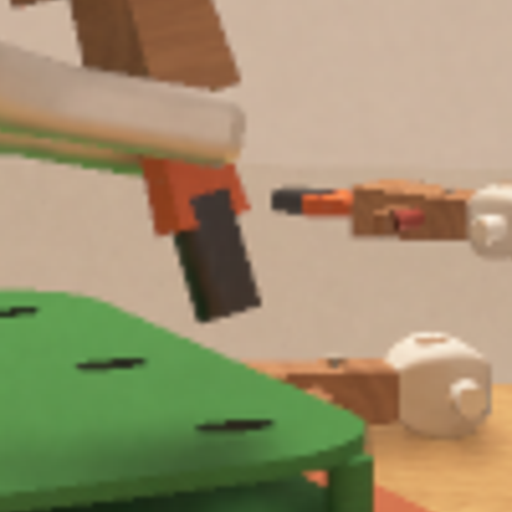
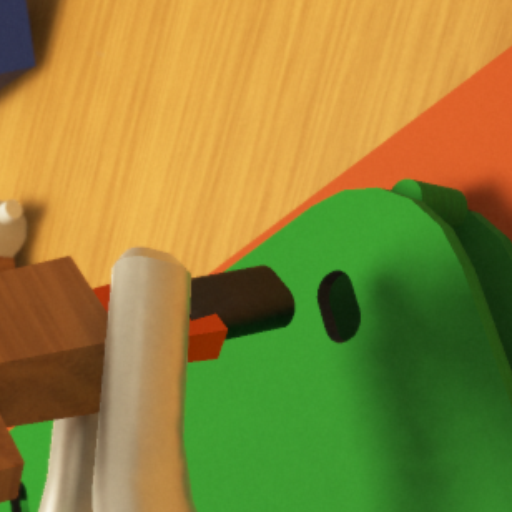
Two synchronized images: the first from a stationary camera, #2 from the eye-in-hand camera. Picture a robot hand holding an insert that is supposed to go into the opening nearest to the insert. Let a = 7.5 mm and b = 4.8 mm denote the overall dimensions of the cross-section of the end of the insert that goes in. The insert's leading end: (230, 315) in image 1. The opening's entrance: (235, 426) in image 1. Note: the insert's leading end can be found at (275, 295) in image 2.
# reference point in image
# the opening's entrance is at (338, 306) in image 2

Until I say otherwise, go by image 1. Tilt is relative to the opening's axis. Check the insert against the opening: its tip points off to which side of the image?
Right
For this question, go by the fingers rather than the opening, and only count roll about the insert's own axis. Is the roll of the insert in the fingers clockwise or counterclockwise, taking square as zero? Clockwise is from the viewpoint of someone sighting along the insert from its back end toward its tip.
counterclockwise
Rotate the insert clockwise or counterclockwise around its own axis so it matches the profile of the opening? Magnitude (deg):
23° clockwise
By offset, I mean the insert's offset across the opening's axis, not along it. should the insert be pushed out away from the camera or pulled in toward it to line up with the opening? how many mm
pushed out away from the camera, 2.8 mm
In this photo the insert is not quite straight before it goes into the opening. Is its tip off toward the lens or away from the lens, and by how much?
Toward the lens, 9°
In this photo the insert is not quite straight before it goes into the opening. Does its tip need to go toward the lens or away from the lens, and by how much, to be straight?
Away from the lens, 9°
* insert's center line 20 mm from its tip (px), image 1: (176, 128)
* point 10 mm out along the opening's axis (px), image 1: (231, 332)
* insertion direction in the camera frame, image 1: [0.04, 0.97, 0.22]
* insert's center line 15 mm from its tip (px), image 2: (154, 319)
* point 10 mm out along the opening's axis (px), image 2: (273, 298)
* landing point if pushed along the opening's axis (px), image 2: (356, 305)
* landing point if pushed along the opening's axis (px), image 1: (234, 431)
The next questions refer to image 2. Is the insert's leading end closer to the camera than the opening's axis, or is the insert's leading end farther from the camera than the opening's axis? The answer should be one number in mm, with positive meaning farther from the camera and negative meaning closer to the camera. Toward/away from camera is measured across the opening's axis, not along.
-2.8
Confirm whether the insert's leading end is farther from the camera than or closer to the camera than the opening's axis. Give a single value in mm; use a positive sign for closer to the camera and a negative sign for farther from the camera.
2.8
